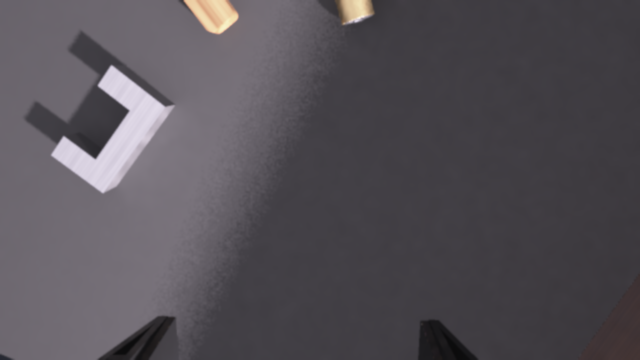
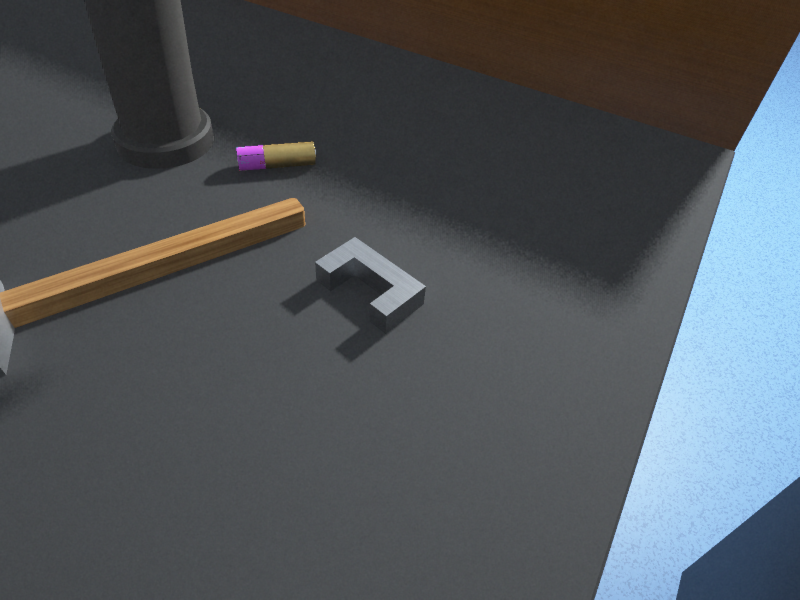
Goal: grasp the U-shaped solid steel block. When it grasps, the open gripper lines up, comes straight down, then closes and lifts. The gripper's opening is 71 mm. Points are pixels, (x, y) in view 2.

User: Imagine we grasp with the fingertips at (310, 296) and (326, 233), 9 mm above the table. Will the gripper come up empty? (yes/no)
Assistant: yes
